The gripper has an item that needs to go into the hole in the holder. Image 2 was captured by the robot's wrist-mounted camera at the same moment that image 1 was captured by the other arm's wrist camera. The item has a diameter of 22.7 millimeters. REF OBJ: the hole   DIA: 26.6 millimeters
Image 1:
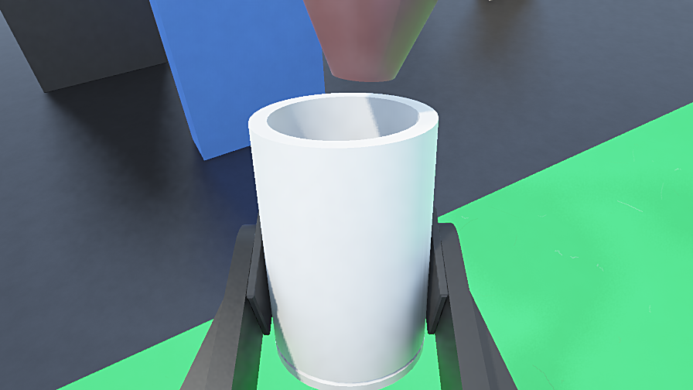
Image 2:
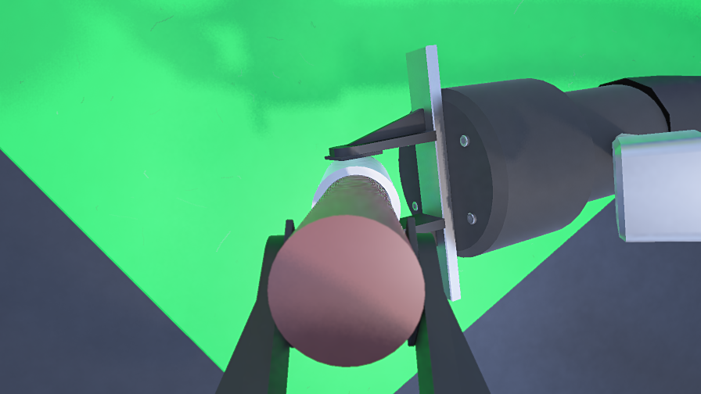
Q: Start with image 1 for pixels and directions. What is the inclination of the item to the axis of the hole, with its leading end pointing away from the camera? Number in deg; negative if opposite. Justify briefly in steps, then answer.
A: Leading end at (363, 74)
10 mm back along its center line: (367, 10)
If it were straight, that would be at (362, 10)
The difference has a component of 0.0 px further from the camera
At about 0.55 px/mm, that's 0.0 / 0.55 = 0.0 mm
Its back end leans asin(0.0 / 10) = 0° that way
Answer: 0

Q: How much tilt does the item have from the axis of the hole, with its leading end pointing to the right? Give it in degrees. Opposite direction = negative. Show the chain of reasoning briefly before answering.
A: Leading end at (363, 74)
10 mm back along its center line: (367, 10)
If it were straight, that would be at (362, 10)
The difference has a component of 4.9 px to the right
At about 6.35 px/mm, that's 4.9 / 6.35 = 0.8 mm
Its back end leans asin(0.8 / 10) = 5° that way, so its leading end points to the left
Answer: -5

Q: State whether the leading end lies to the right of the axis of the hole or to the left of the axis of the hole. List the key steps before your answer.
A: Leading end at (363, 74), hole at (343, 115)
Gap along the axis ≈ 7.0 mm
Pushed straight in, it lands at (363, 115)
Its miss has a component of 20.6 px to the right
Scale that way ≈ 5.74 px/mm
Offset = 20.6 / 5.74 = 3.6 mm
Answer: right

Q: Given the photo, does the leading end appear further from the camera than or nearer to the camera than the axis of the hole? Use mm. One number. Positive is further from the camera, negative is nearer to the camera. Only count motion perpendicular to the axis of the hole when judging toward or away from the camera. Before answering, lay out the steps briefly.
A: Image 1: leading end at (363, 74), hole at (343, 115)
Image 2: leading end at (355, 204), hole at (356, 210)
Let g be the gap along the axis, d the offset away from image 1's camera, and s the offset to the right in image 1
s ≈ 3.6 mm
In image 1 it looks 6.6 mm out along the axis: 0.96 g + 0.28 d - 0.01 s = 6.6
In image 2 it looks -0.1 mm across the axis (right is positive): -0.99 d - 0.14 s = -0.1
Solving: g = 7.0 mm, d = -0.4 mm
Answer: -0.4

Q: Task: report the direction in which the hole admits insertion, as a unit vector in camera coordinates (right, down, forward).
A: [0.03, 0.90, 0.44]

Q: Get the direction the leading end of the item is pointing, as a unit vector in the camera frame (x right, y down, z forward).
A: [-0.05, 0.90, 0.44]

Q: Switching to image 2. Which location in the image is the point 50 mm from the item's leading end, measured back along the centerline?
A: (352, 231)

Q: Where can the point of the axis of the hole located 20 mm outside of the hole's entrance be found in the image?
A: (356, 223)

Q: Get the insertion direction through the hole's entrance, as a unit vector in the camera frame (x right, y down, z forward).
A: [0.01, -0.19, 0.98]

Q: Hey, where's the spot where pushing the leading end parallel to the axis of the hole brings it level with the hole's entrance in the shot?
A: (355, 200)
